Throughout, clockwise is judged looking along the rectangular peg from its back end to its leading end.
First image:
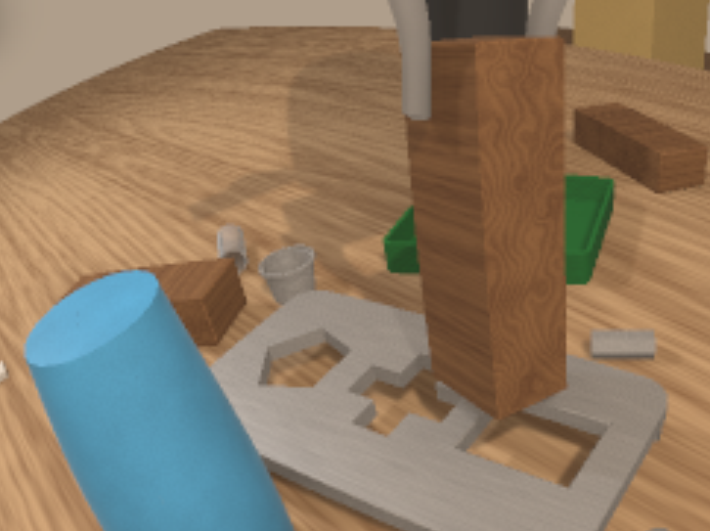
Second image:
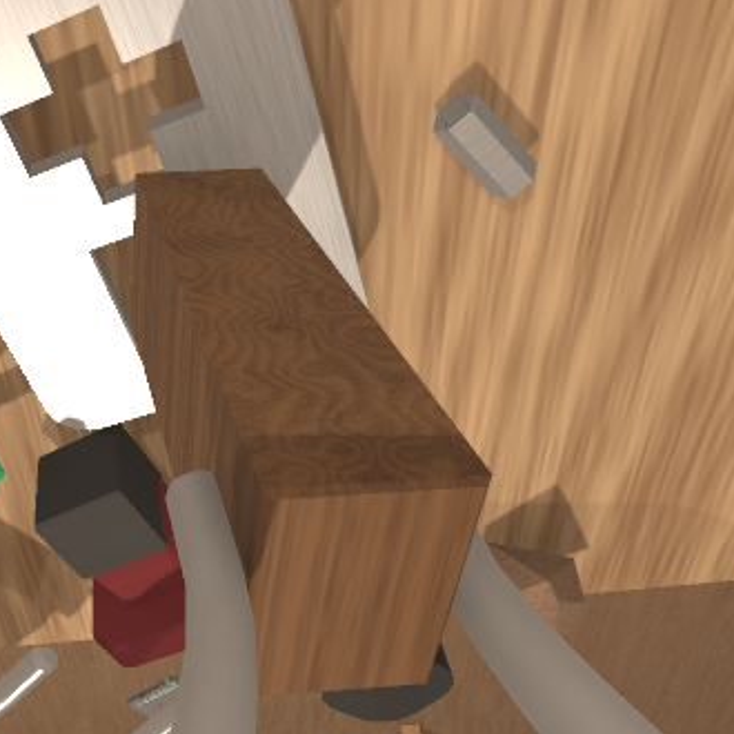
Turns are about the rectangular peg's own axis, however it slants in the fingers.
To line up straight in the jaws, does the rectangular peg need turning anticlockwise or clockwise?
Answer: clockwise
